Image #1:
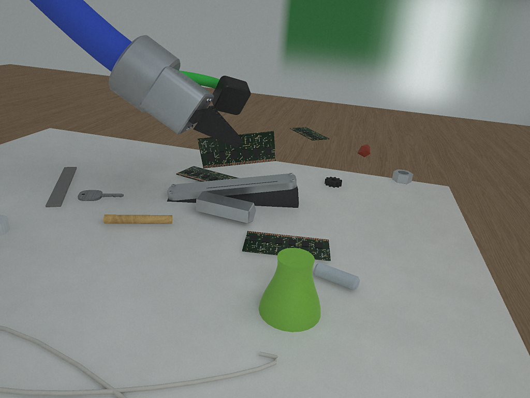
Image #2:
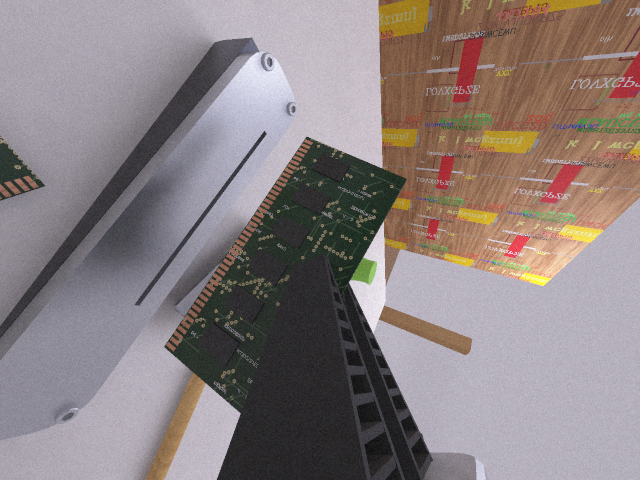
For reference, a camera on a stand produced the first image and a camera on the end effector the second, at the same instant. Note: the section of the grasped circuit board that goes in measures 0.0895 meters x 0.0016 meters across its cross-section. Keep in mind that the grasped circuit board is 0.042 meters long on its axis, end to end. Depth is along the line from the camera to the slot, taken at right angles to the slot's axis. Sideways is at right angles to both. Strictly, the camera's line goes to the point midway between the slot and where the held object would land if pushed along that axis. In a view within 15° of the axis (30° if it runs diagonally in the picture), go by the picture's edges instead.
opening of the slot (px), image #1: (242, 184)
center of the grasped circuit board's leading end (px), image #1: (239, 164)
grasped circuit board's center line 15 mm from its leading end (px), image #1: (238, 154)
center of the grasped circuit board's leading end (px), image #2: (242, 232)
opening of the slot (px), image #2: (206, 211)
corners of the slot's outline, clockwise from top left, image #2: (262, 133), (264, 136), (142, 301), (137, 300)
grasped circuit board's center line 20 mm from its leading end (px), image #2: (287, 259)
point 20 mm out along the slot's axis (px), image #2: (234, 228)
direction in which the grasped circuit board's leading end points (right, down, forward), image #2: [-0.85, -0.47, 0.25]
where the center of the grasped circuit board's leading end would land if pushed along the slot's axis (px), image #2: (203, 209)
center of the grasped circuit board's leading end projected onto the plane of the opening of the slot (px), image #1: (241, 184)
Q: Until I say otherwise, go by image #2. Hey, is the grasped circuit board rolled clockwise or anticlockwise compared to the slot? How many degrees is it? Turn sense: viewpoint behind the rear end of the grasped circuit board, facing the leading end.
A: 1 degree anticlockwise
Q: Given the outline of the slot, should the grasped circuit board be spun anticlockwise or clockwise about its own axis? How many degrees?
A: 1 degree clockwise
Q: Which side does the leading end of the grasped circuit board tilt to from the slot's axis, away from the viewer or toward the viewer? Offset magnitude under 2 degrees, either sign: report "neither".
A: toward
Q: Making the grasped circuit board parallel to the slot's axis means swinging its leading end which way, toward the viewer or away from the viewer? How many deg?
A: 15 degrees away
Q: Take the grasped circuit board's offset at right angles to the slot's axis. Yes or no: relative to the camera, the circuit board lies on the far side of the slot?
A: No
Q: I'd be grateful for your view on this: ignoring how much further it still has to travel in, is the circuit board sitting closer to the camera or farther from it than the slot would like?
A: closer
